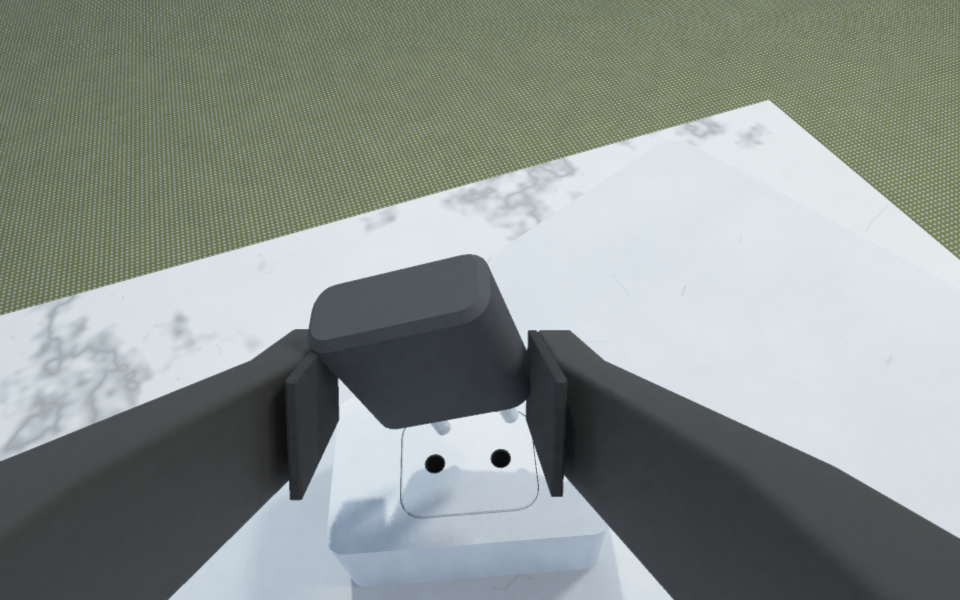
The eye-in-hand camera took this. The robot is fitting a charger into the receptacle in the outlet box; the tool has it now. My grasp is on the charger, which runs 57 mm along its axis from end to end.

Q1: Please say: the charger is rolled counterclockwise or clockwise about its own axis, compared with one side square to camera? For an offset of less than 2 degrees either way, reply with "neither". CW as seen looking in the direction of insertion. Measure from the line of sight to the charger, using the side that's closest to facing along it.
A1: clockwise
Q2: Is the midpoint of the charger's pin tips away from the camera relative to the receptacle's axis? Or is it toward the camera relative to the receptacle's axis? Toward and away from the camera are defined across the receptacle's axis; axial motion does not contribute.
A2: away
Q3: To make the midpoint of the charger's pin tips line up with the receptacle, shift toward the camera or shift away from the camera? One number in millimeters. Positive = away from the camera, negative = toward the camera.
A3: -2.3
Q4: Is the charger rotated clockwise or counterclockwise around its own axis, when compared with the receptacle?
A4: clockwise
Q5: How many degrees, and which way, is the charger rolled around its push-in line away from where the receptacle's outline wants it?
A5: 2° clockwise.
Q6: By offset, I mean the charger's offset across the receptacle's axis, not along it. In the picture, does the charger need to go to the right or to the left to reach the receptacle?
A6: It needs to go to the left.
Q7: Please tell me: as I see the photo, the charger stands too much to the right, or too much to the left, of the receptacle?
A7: Too much to the right
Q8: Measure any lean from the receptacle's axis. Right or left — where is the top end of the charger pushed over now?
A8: It is pushed over to the left.
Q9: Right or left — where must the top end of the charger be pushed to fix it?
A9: It must be pushed to the right.
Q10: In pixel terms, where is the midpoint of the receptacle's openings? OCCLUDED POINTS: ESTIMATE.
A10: (467,461)
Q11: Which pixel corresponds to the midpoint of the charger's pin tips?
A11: (477,422)
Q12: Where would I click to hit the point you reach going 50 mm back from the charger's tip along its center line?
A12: (406,316)
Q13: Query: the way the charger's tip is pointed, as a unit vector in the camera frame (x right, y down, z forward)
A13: [0.29, 0.60, 0.74]
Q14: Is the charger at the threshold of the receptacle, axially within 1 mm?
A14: no
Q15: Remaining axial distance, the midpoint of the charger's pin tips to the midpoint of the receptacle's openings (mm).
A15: 17.1 mm
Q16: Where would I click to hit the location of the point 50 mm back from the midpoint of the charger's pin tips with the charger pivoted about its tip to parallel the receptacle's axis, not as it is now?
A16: (462,307)
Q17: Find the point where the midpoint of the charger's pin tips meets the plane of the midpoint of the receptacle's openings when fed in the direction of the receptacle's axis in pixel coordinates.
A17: (481,451)
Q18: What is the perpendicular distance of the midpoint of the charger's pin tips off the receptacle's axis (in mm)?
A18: 4.8 mm
